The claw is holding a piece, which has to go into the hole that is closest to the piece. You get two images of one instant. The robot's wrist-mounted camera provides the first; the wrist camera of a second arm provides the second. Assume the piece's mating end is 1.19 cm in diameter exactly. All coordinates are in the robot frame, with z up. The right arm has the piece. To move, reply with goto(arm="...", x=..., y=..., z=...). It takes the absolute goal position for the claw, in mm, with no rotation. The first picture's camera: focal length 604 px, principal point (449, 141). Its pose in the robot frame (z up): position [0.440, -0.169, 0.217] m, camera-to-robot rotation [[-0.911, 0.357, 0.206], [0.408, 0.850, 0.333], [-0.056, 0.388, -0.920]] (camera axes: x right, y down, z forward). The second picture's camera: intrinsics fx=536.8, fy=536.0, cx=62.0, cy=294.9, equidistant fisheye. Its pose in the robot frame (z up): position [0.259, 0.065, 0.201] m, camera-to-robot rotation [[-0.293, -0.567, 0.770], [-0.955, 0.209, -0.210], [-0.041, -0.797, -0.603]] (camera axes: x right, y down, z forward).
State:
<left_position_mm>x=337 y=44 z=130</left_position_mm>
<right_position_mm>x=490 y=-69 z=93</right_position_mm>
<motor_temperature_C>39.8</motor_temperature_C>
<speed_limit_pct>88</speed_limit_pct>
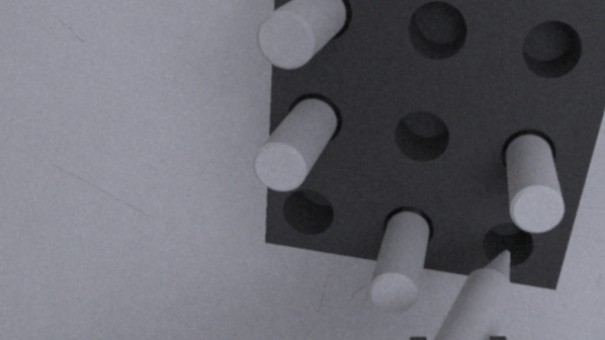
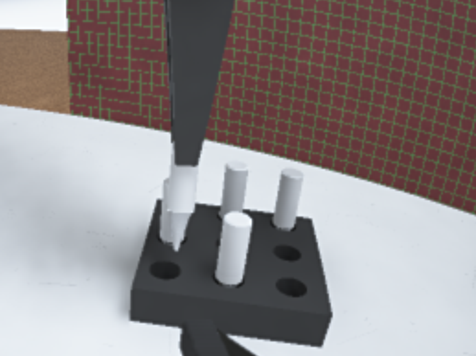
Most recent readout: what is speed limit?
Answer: 88%
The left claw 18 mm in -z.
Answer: goto(arm="left", x=337, y=44, z=112)
